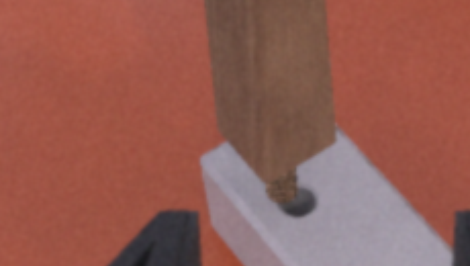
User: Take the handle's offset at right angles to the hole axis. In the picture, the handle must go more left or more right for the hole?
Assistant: More right
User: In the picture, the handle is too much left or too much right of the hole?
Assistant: Too much left
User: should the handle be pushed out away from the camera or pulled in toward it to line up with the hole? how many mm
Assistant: pulled in toward the camera, 3 mm
